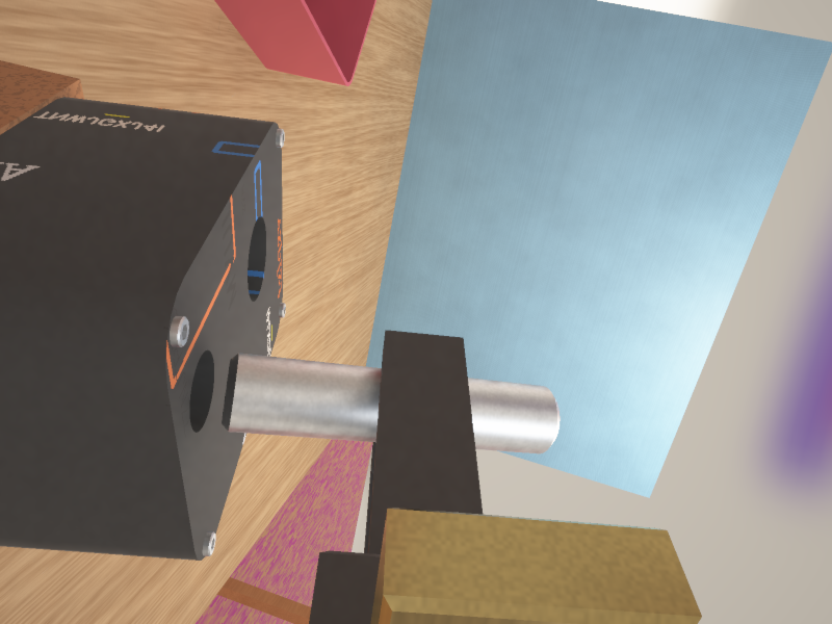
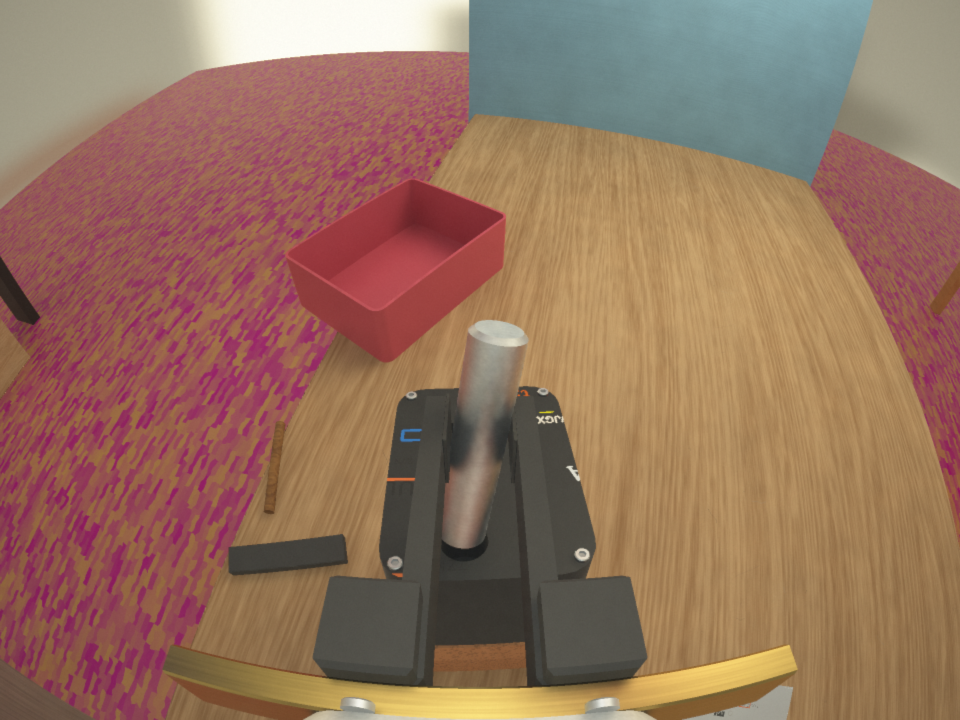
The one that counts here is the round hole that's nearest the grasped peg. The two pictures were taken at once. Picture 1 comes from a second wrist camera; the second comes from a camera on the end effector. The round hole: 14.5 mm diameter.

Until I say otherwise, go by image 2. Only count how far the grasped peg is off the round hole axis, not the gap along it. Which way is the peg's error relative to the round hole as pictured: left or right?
Left

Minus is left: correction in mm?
0.7 mm

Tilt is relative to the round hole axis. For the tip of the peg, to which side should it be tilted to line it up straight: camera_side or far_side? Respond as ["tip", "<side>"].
["tip", "far_side"]

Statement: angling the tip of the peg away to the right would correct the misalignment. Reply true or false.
true
